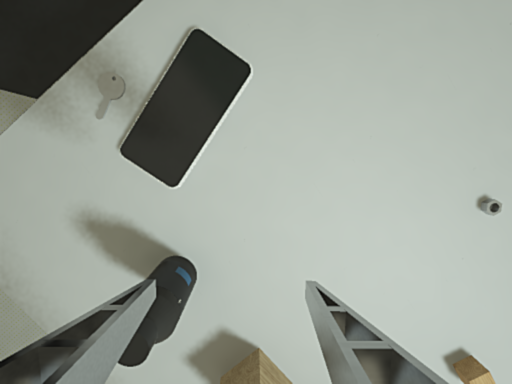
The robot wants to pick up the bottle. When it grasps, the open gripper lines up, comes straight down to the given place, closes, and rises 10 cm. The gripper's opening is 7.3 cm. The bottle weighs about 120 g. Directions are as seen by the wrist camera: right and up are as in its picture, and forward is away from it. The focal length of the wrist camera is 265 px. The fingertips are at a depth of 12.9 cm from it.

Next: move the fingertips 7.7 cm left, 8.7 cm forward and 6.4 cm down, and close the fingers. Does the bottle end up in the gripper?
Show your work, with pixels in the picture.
Open fingertips: [101, 327] and [191, 328]
Their height above the table: 8.9 cm
Way in: clear.
The fingers overlap it by 2.9 cm from their tips.
Width at the pads: 3.8 cm
Once gripped, the pads press on it about 30° from head-on.
Weight: about 120 g
Center of mass: [161, 298], 0.4 cm horizontally from the middle of where it's gripped
The pads can hold that.
Answer: Yes

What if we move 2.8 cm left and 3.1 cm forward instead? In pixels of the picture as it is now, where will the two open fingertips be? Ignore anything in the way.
[128, 269] and [249, 270]

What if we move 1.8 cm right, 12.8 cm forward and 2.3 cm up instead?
[224, 216] and [299, 217]

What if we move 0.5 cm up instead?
[155, 278] and [305, 279]

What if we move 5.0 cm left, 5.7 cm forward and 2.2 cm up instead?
[115, 226] and [220, 228]
